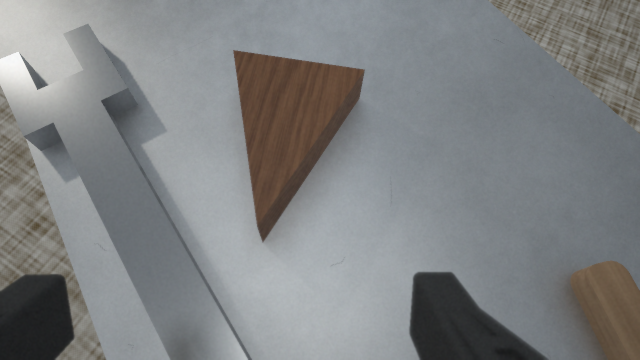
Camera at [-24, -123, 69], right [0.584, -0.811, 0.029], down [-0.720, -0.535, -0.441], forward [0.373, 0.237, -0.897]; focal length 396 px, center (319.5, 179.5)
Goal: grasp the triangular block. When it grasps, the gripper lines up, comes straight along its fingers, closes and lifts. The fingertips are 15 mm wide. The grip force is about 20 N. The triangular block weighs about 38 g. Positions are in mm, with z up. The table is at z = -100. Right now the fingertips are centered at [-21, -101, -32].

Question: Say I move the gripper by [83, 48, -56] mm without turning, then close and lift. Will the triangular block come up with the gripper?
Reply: Yes.
